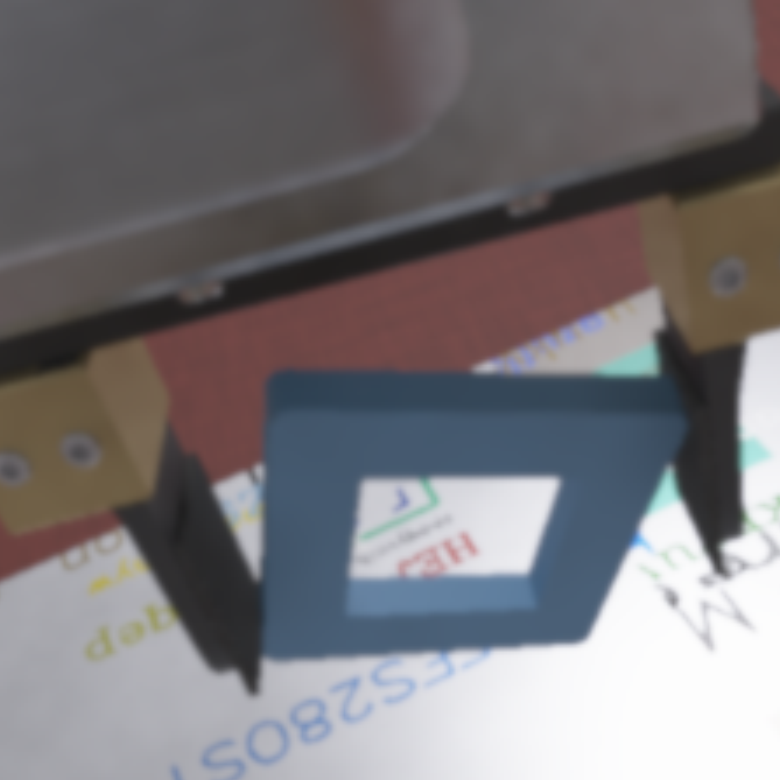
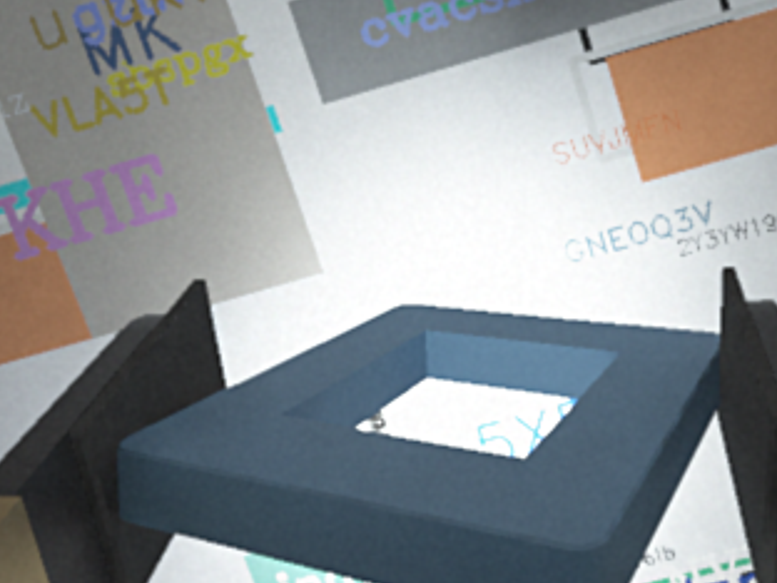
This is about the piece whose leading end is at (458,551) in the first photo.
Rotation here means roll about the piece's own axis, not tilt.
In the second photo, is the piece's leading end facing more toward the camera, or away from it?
Toward
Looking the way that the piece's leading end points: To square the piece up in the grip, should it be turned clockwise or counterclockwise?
Clockwise
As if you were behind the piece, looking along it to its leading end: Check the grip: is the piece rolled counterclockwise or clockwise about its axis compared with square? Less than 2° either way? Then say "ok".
Counterclockwise
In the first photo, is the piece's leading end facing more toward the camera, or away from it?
Toward
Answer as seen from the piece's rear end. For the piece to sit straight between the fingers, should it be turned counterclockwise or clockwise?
Clockwise
